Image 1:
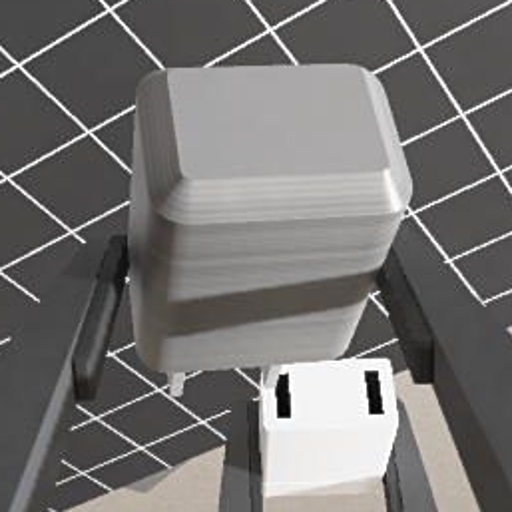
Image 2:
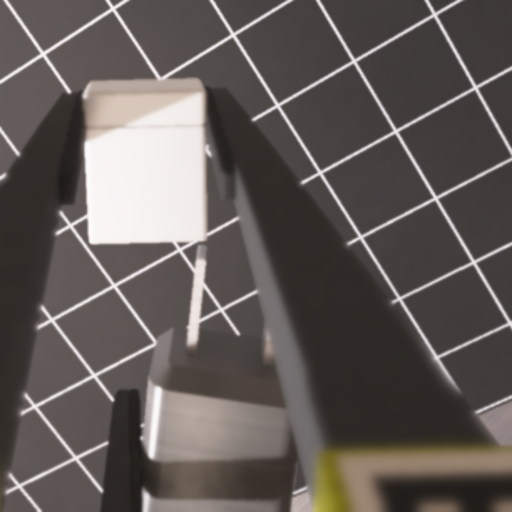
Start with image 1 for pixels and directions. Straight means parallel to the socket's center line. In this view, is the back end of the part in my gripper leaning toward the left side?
No
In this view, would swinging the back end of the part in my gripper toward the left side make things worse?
No
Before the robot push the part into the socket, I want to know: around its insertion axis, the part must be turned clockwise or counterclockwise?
Clockwise
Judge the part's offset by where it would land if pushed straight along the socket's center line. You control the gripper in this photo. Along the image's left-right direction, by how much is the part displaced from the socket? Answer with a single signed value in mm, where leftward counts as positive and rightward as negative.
+15 mm
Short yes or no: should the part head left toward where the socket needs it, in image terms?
No
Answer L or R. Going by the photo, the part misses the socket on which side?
L
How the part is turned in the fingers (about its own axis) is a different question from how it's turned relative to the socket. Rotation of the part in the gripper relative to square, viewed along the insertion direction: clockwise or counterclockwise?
Counterclockwise
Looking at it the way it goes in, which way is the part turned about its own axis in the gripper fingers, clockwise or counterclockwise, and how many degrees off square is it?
6.2° counterclockwise
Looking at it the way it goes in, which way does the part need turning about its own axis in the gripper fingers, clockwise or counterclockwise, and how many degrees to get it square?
6.2° clockwise
